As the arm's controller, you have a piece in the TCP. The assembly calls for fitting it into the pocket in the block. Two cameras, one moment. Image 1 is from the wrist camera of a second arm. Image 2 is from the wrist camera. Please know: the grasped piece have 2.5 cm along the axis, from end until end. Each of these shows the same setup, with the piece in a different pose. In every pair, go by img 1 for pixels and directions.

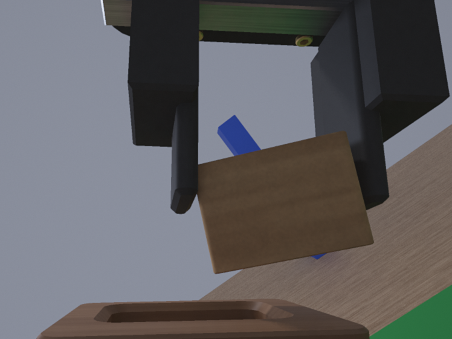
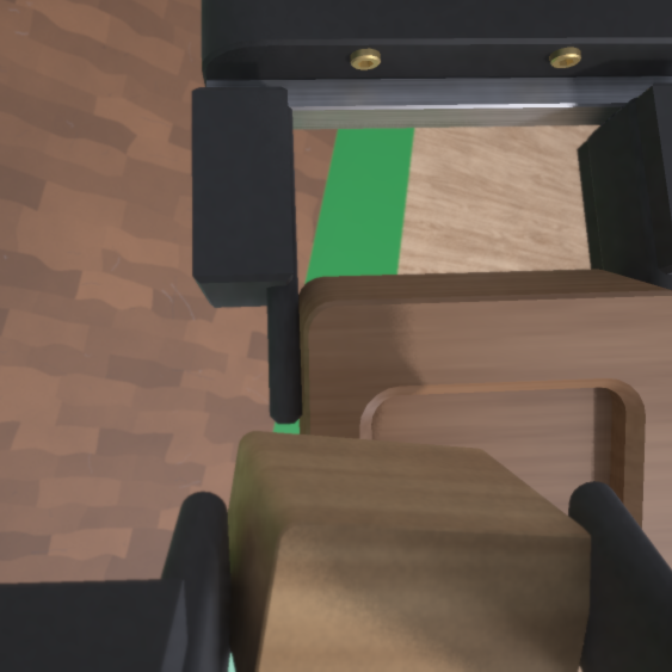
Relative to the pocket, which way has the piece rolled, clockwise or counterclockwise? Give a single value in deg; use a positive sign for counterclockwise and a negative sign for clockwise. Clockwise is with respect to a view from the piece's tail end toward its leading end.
-11
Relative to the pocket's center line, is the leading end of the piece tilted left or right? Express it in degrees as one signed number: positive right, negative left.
10
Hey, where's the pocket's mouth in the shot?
[189, 309]

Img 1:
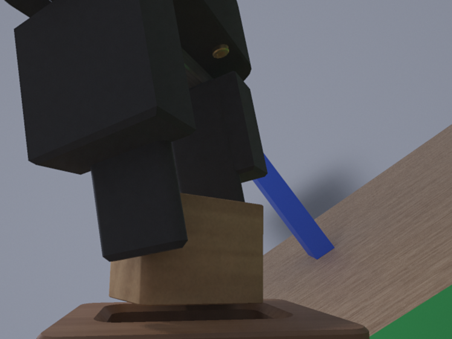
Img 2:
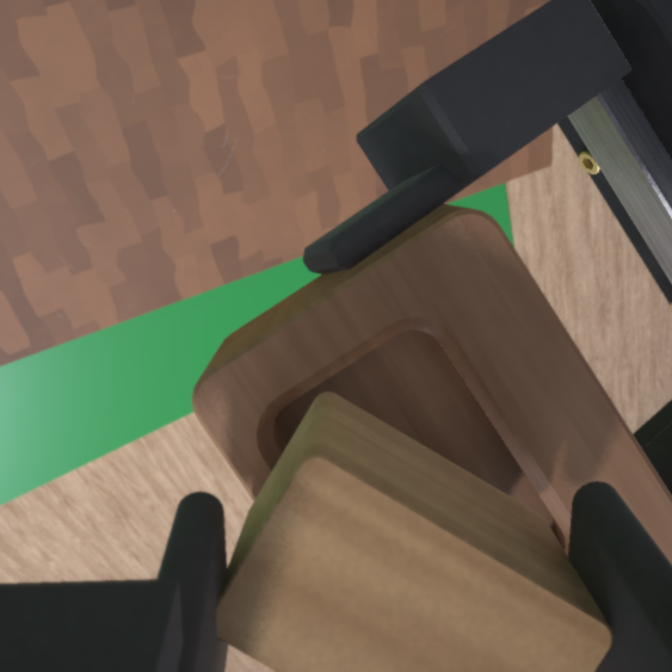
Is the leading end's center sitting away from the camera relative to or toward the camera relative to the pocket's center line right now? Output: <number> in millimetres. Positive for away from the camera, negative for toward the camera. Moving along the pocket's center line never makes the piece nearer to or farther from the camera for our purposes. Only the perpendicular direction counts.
5
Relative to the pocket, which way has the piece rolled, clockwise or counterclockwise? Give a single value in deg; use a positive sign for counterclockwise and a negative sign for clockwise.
27
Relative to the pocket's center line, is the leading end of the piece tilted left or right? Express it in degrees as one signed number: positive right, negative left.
-3
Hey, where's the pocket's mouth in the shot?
[189, 309]

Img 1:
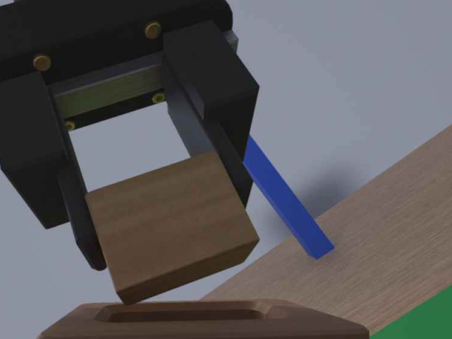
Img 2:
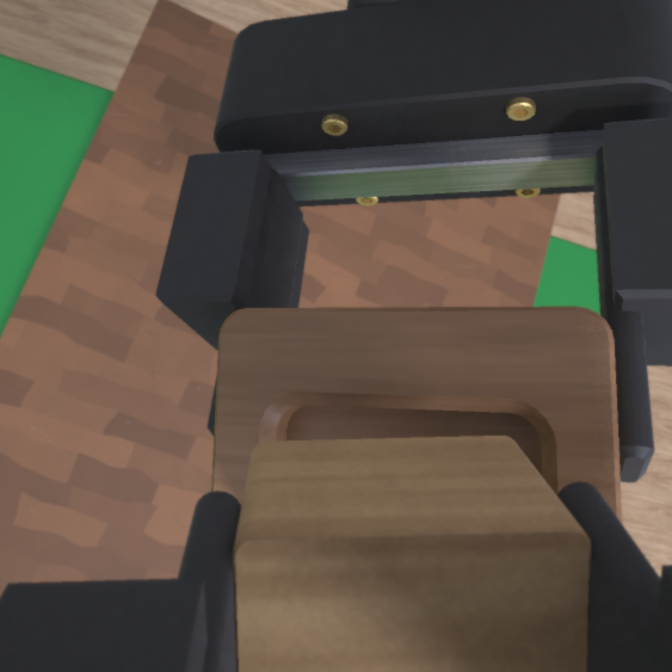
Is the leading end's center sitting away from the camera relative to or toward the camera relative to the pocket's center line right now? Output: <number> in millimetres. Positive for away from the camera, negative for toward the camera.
0
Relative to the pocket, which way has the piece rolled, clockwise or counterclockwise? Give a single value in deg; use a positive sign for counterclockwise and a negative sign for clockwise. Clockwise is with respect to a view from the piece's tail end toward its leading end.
0
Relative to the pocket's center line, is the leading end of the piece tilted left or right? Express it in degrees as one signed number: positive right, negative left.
20
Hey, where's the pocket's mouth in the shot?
[189, 309]

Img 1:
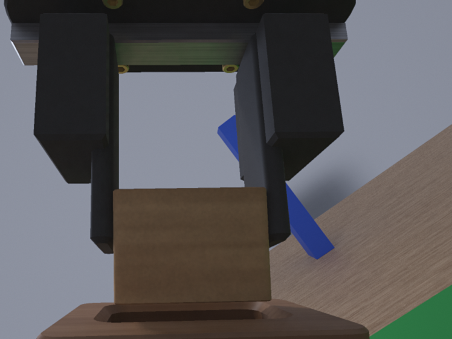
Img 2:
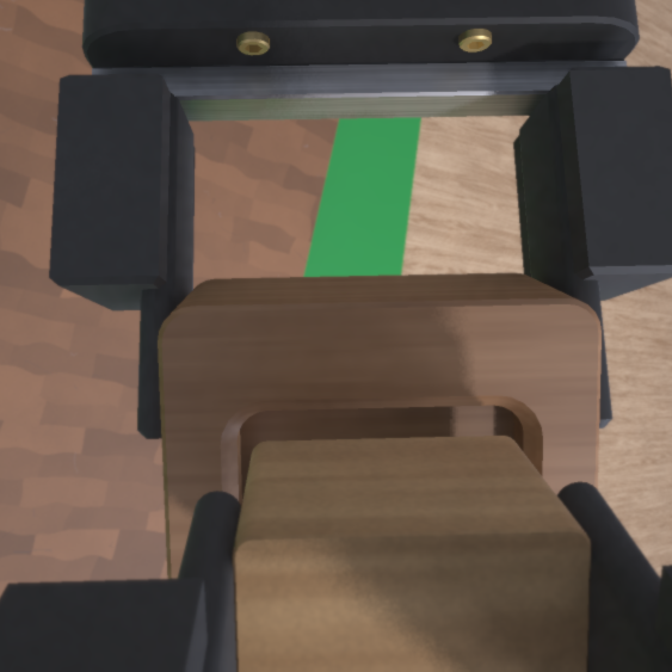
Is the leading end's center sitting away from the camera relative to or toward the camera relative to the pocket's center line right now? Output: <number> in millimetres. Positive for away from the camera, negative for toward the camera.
0
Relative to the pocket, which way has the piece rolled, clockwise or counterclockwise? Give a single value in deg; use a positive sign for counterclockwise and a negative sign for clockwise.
0
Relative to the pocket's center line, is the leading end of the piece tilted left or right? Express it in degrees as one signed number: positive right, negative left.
0
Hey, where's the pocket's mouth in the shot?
[189, 309]

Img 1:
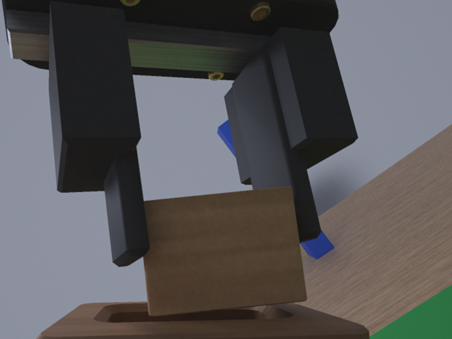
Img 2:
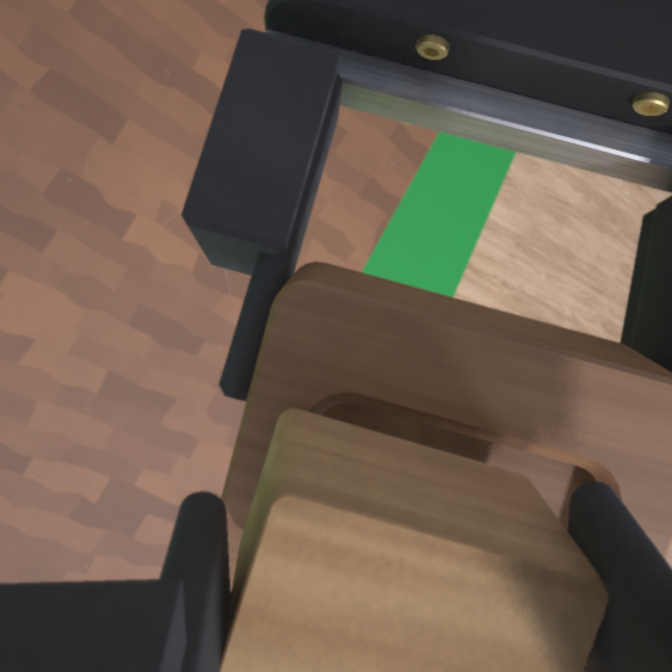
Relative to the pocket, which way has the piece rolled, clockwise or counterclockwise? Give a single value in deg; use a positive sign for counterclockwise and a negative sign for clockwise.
-2
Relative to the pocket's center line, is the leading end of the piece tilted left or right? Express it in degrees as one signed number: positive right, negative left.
5
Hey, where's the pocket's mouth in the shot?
[189, 309]

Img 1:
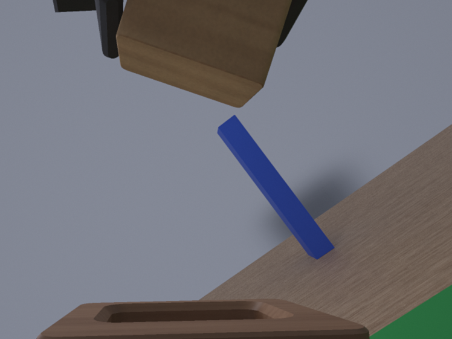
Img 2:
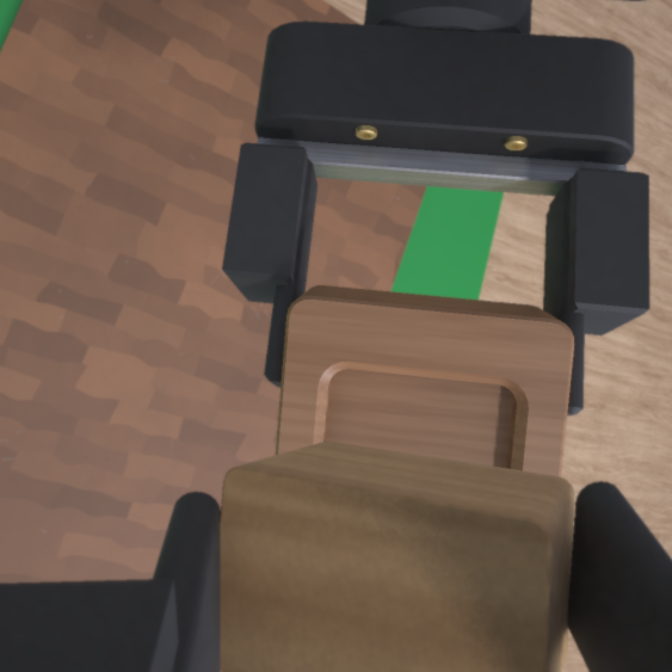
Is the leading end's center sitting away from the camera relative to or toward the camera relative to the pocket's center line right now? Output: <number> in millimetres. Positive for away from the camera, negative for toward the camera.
-4
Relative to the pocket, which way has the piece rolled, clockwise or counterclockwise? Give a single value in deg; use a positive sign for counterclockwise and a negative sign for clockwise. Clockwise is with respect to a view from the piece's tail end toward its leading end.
2
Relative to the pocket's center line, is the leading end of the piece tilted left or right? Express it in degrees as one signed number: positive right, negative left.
-19
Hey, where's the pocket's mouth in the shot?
[189, 309]
